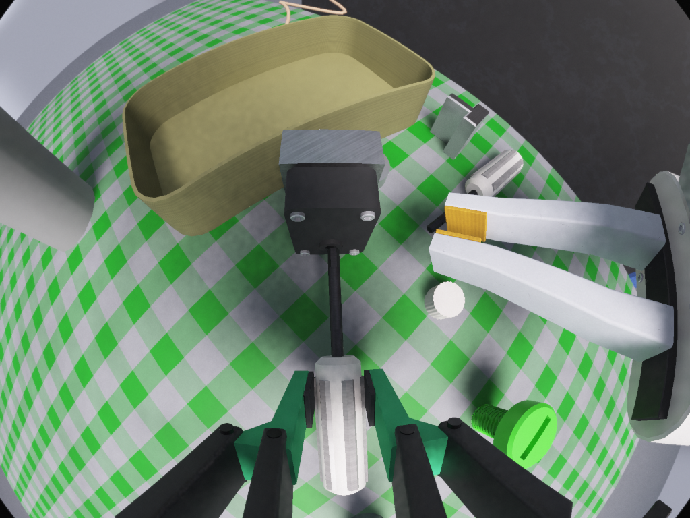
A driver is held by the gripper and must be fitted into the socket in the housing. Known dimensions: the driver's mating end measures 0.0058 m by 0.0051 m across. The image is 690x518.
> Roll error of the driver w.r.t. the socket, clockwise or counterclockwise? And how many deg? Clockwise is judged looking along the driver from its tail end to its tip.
Hard to tell from this view: somewhere between 15° clockwise and 26° counterclockwise. I'd look again from closer, or from another side.
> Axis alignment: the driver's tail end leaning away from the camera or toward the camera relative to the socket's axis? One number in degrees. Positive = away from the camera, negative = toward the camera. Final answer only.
0
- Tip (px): (333, 248)
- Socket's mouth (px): (331, 247)
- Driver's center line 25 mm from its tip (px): (335, 298)
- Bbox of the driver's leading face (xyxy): [327, 247, 338, 250]
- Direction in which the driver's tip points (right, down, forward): [-0.05, -0.96, 0.29]
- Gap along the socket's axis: 2.1 mm
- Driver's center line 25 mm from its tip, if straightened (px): (335, 298)
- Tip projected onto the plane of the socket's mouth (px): (333, 244)
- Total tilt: 0°
